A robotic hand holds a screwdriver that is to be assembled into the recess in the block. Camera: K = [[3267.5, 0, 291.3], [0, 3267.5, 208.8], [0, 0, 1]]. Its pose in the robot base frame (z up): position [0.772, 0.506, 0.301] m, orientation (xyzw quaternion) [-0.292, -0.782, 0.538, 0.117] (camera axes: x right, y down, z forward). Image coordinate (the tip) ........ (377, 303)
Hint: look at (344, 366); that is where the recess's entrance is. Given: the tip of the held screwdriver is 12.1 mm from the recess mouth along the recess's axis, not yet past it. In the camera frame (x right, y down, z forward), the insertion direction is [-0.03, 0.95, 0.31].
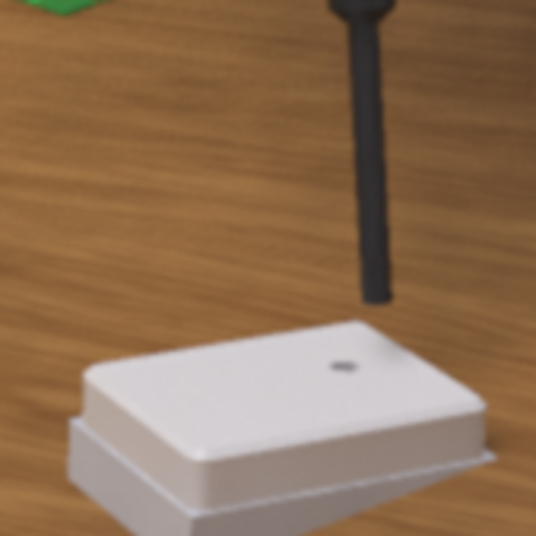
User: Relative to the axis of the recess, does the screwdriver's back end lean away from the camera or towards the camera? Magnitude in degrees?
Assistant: away, 11°
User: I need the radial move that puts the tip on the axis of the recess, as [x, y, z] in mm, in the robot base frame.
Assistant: [7.0, -0.6, 1.3]
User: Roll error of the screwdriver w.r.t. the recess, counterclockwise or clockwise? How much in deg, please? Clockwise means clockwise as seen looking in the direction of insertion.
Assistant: Can't tell exactly from this view: somewhere between 23° clockwise and 24° counterclockwise. I'd look again from closer, or from another side.
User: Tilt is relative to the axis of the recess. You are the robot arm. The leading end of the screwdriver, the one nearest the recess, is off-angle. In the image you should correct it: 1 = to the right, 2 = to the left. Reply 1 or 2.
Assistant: 2
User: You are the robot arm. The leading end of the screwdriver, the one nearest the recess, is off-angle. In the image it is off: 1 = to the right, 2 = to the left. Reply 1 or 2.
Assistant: 1
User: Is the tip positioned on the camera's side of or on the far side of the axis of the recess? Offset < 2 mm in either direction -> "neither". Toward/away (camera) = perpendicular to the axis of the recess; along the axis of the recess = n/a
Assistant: far side
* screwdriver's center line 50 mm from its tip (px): (364, 52)
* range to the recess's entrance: 65.0 cm
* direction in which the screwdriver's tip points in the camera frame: [0.05, 0.99, 0.13]
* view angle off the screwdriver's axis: 81°
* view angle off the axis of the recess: 69°
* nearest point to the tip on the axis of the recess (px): (346, 309)
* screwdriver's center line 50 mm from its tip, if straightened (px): (386, 61)
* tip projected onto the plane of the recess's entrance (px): (375, 360)
